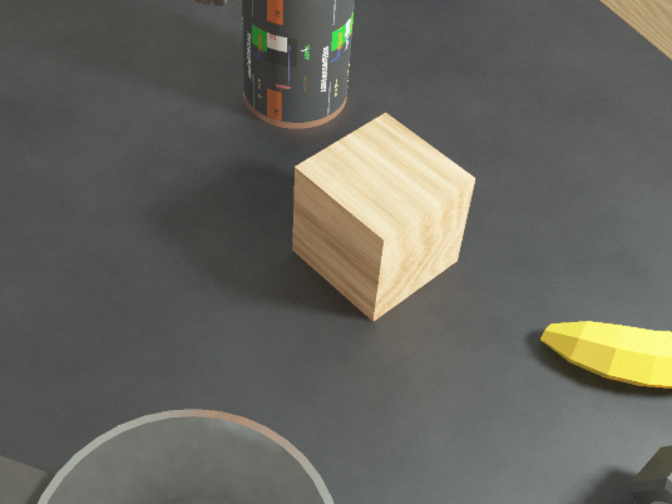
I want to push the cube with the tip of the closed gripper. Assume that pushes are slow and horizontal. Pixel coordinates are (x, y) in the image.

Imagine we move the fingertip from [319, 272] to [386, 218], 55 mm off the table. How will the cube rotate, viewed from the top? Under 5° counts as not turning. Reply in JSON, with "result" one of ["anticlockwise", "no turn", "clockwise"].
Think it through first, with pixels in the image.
In the image, it goes mostly right.
The center of mass is at [379, 215]. Projected to the push's height, it's at [383, 185].
The push's line passes below the center of mass.
Pushing right, below the center of mass, turns it counterclockwise.
Answer: {"result": "anticlockwise"}
